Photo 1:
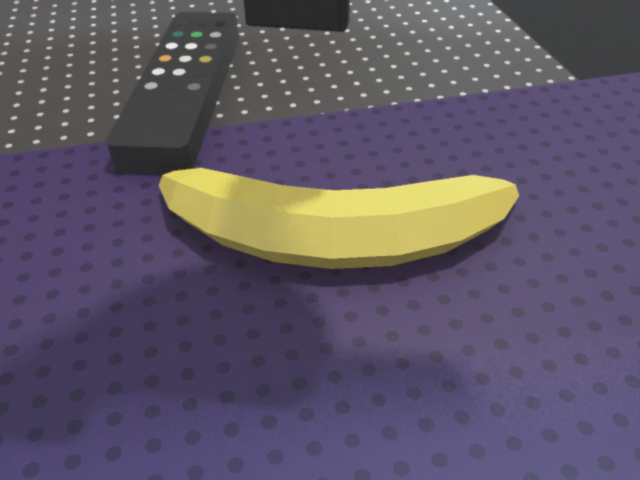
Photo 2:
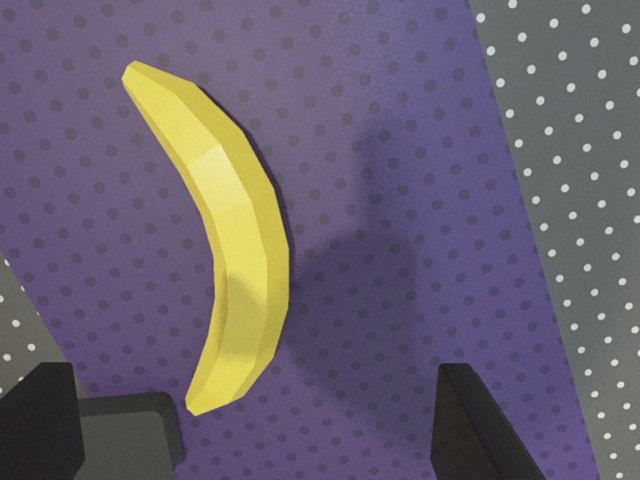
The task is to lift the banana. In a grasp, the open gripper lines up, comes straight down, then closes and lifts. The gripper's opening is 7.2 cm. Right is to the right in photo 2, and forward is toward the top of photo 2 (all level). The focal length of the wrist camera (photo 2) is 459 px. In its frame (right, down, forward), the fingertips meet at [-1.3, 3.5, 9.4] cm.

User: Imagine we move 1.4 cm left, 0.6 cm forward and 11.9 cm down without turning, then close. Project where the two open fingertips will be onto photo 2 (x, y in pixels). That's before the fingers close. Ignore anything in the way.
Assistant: [174, 236] and [334, 238]

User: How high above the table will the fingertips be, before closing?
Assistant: 1.0 cm

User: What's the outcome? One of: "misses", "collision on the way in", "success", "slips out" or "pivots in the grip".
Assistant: success

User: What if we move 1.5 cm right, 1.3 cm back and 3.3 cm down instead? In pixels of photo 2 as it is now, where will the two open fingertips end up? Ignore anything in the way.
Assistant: [198, 378] and [454, 379]

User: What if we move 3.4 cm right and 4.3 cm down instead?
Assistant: [267, 320] and [510, 322]

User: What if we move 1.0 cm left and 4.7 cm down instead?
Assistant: [123, 316] and [362, 317]

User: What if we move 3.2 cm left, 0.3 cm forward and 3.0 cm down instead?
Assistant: [9, 333] and [285, 334]
